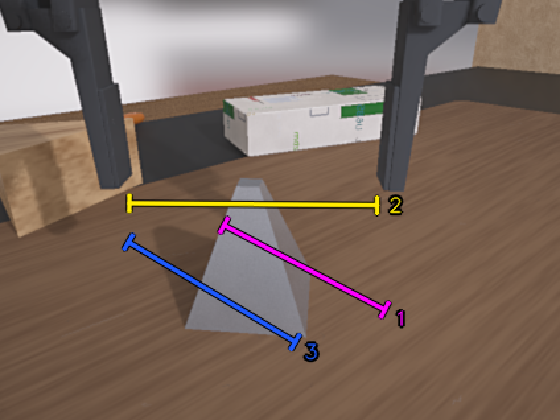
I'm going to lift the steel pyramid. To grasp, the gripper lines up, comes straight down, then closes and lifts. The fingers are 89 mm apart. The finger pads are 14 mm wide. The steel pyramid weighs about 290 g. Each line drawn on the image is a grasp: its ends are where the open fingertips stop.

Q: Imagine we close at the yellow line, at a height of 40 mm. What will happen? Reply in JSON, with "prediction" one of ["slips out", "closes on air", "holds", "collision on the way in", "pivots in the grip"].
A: {"prediction": "holds"}
